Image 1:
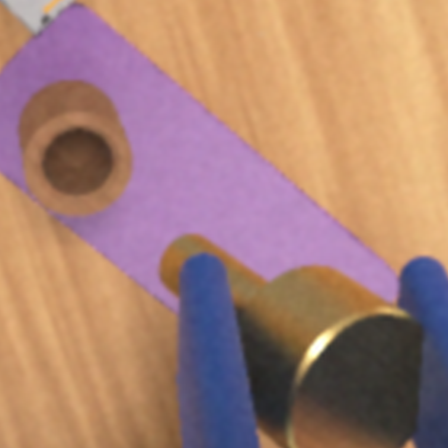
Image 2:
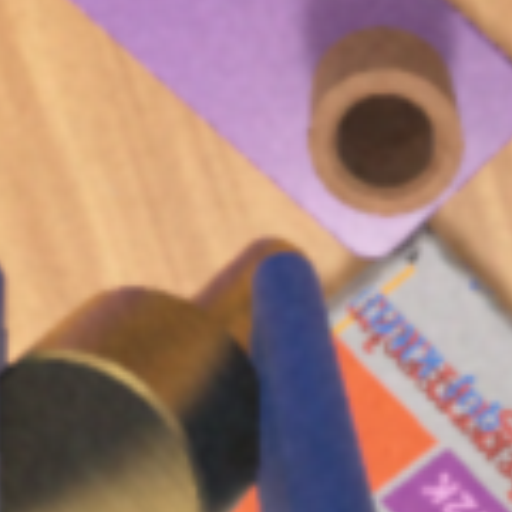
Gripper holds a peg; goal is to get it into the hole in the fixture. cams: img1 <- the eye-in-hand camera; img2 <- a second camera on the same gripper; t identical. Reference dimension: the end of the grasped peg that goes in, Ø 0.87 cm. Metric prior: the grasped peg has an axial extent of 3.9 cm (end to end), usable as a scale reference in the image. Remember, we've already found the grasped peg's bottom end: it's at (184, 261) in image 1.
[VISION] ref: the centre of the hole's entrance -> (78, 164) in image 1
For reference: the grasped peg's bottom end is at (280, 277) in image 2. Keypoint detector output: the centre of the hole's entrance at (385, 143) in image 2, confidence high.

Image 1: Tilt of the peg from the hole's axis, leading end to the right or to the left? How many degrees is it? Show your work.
Leading end at (184, 261)
30 mm back along its center line: (317, 361)
If it were straight, that would be at (229, 378)
The difference has a component of 90.2 px to the right
At about 8.78 px/mm, that's 90.2 / 8.78 = 10.3 mm
Its rear end leans asin(10.3 / 30) = 20° that way, so its leading end points to the left
Answer: 20° left
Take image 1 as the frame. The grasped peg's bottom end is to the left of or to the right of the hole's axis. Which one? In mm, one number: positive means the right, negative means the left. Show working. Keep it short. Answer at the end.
Leading end at (184, 261), hole at (78, 164)
Gap along the axis ≈ 37.0 mm
Pushed straight in, it lands at (145, 161)
Its miss has a component of 64.5 px to the right
Scale that way ≈ 6.22 px/mm
Offset = 64.5 / 6.22 = 10.4 mm
Answer: 10.4
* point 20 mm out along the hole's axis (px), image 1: (91, 214)
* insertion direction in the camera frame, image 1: [-0.11, -0.22, 0.97]
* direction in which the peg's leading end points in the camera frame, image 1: [-0.45, -0.19, 0.87]
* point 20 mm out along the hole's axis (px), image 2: (390, 211)
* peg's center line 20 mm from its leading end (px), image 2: (189, 370)
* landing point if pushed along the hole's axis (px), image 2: (290, 141)
